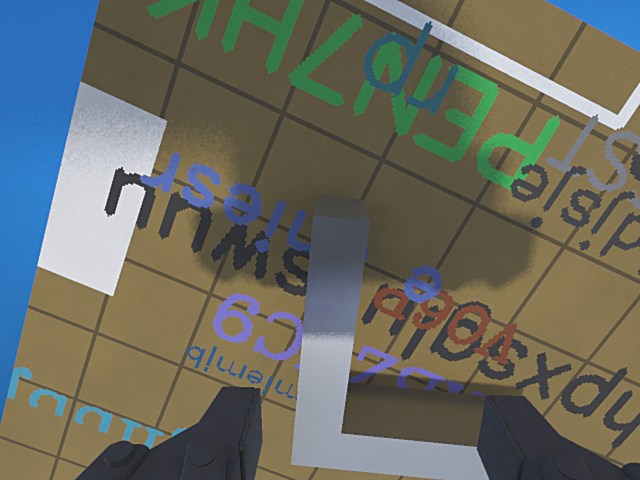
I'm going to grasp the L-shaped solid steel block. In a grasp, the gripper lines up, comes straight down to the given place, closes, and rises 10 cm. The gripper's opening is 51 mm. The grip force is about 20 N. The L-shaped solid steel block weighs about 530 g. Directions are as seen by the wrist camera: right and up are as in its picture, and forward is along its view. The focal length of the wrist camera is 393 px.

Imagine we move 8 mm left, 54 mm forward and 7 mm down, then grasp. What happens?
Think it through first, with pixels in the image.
Open fingertips: (260, 368) and (398, 372)
Their height above the table: 8 mm
Way in: clear.
The fingers overlap it by 18 mm from their tips.
Width at the pads: 16 mm
Once gripped, the pads press on it head-on.
Weight: about 530 g
Center of mass: (376, 379), 20 mm horizontally from the middle of where it's gripped
The pads can hold that.
Answer: It's held firmly, and lifts cleanly.
